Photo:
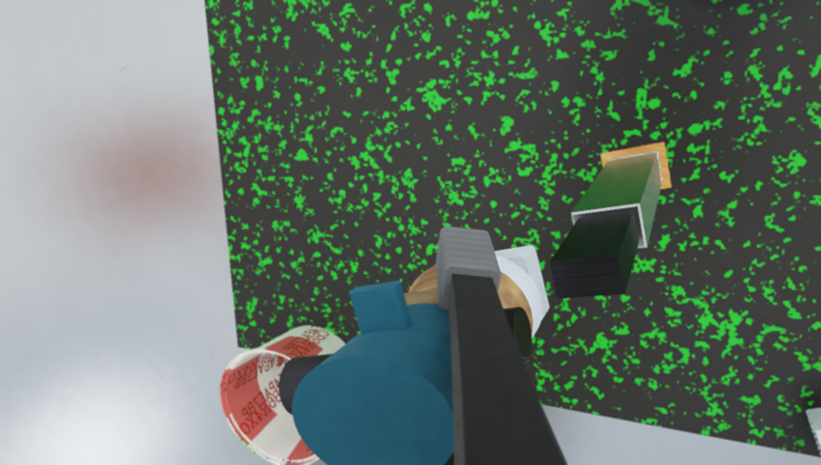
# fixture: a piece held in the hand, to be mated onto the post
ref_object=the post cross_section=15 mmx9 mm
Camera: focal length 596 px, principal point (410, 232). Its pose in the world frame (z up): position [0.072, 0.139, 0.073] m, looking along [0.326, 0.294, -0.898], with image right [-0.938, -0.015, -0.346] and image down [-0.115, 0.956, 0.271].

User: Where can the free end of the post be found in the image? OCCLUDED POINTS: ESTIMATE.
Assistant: (586, 277)
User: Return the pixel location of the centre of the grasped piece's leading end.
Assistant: (498, 283)
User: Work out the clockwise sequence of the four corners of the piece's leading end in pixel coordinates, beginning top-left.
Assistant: (448, 258), (534, 244), (550, 310), (464, 319)
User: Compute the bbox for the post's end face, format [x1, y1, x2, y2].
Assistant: [549, 255, 624, 298]
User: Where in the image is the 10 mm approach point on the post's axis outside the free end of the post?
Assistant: (579, 294)
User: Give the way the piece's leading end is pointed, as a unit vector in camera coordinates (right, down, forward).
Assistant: [0.42, -0.24, 0.87]
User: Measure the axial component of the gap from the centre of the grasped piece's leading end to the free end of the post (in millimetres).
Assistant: 0.7
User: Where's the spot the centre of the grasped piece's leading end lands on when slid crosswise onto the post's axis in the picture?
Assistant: (586, 278)
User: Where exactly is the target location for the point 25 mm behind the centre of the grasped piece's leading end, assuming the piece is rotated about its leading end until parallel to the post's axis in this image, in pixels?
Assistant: (462, 327)
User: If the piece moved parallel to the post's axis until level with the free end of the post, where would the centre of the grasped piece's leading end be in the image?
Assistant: (498, 282)
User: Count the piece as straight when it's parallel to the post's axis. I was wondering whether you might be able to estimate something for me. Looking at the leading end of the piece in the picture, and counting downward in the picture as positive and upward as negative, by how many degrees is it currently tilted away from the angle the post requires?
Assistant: +2°
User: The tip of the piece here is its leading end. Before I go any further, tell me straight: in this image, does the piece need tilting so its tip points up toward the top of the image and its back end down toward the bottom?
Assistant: Yes
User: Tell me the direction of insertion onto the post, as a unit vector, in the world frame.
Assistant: [-0.07, -0.02, -1.00]
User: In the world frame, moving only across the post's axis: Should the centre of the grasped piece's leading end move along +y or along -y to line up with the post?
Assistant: -y
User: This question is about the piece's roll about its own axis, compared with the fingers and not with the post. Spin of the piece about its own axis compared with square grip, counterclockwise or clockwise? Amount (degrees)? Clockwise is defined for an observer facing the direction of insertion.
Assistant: 25 deg counterclockwise
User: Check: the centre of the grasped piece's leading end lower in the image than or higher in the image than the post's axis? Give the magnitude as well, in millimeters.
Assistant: 4.6 mm lower
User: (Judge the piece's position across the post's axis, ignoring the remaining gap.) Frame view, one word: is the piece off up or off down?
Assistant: down
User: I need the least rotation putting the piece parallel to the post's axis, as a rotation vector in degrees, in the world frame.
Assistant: [-2, -1, 0]
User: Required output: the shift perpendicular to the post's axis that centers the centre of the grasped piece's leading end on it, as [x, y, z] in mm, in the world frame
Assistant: [-19.9, -4.8, 1.5]
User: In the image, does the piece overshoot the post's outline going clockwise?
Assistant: No.
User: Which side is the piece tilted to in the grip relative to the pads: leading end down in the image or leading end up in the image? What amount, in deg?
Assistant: 2 deg down
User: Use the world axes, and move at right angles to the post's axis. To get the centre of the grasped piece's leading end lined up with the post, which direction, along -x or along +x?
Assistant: -x
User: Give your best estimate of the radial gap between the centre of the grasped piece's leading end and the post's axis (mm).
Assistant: 20.5
